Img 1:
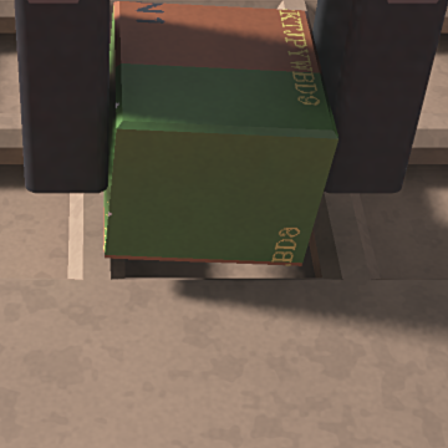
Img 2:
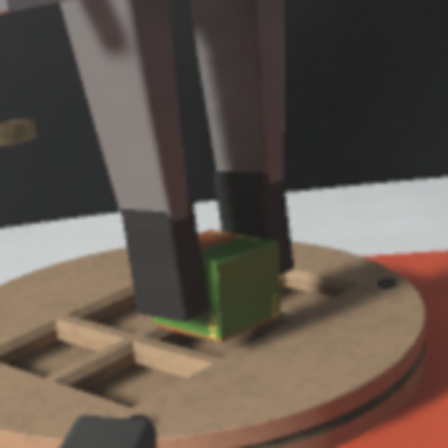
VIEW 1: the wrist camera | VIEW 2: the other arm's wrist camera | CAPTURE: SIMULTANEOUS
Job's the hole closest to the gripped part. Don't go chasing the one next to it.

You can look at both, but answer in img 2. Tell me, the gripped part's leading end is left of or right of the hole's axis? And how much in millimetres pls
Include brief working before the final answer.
Leading end at (217, 322), hole at (217, 328)
Gap along the axis ≈ 3.8 mm
Pushed straight in, it lands at (219, 335)
Its miss has a component of 0.8 px right
Scale that way ≈ 3.57 px/mm
Offset = 0.8 / 3.57 = 0.2 mm
=> 0.2 mm right
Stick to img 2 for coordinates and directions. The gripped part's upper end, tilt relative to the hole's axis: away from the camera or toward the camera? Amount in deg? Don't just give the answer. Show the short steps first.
If it were straight, the gripped part would be seen about 68° from end-on
It's seen about 71° from end-on
Its upper end leans 71 - 68 = 3° away from the camera, so its leading end points toward the camera
=> 3 degrees away
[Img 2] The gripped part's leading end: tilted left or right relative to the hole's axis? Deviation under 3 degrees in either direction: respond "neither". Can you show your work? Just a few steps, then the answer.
Leading end at (217, 322)
20 mm back along its center line: (213, 252)
If it were straight, that would be at (211, 254)
The difference has a component of 2.6 px right
At about 3.7 px/mm, that's 2.6 / 3.7 = 0.7 mm
Its upper end leans asin(0.7 / 20) = 2° that way, so its leading end points left
=> neither
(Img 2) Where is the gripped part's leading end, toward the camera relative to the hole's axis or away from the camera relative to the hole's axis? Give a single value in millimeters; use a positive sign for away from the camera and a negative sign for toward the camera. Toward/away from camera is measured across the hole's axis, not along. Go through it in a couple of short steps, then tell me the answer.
Img 2: leading end at (217, 322), hole at (217, 328)
Img 1: leading end at (196, 197), hole at (217, 198)
Let g be the gap along the axis, d the offset away from img 2's camera, and s the offset to the right in img 2
s ≈ 0.2 mm
In img 2 it looks 1.6 mm out along the axis: 0.93 g + 0.38 d = 1.6
In img 1 it looks -2.9 mm across the axis (right is positive): 0.6 d + 0.8 s = -2.9
Solving: g = 3.8 mm, d = -5.1 mm
=> -5.1
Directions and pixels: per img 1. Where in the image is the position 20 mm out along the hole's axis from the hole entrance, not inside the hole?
(230, 84)
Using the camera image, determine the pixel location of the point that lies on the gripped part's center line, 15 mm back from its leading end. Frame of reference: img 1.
(211, 110)
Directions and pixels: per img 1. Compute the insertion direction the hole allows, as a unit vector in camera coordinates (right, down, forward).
[0.00, 0.69, 0.72]
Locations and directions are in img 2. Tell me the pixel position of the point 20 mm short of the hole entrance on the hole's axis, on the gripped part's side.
(211, 261)
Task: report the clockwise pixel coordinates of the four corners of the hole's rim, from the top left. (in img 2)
(152, 335), (214, 304), (282, 321), (221, 354)
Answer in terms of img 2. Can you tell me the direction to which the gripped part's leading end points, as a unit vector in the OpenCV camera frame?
[0.01, 0.91, 0.41]
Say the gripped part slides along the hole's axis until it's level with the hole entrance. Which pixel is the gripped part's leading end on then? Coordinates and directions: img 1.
(194, 217)
